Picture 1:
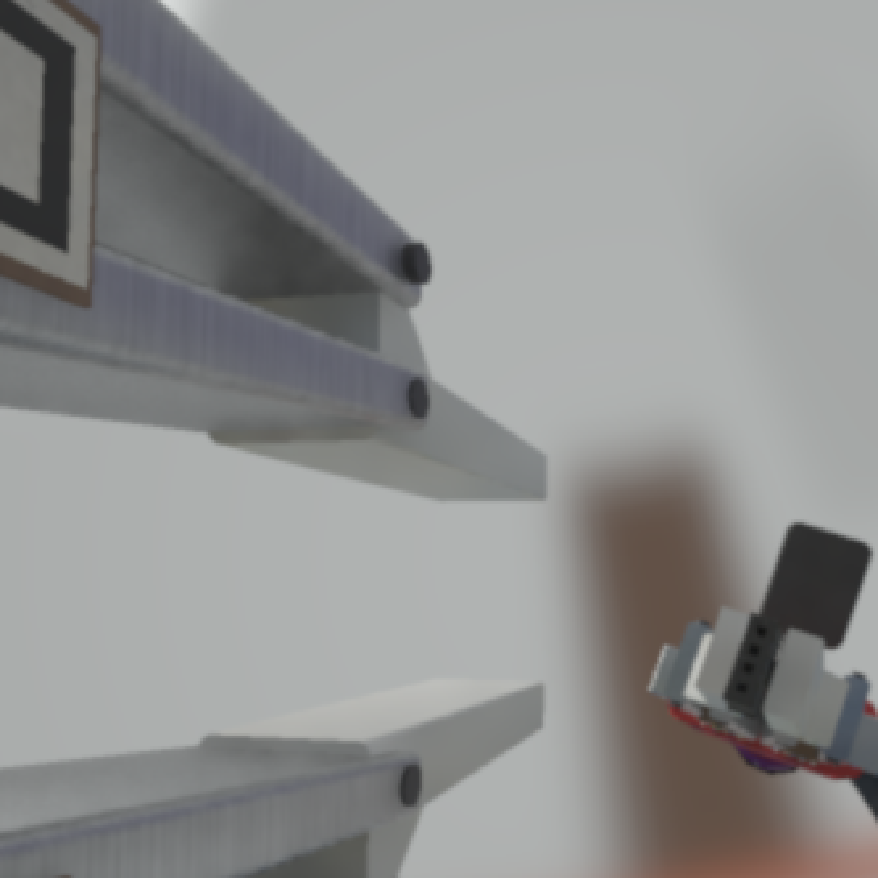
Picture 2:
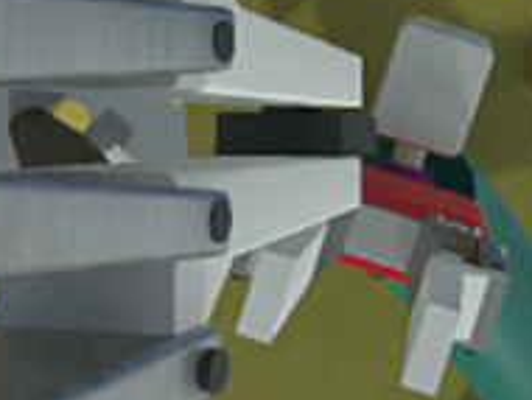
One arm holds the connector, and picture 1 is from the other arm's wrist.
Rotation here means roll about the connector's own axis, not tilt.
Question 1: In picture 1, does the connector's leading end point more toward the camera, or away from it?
toward
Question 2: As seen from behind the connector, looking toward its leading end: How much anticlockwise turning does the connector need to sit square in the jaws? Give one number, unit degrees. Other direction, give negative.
0
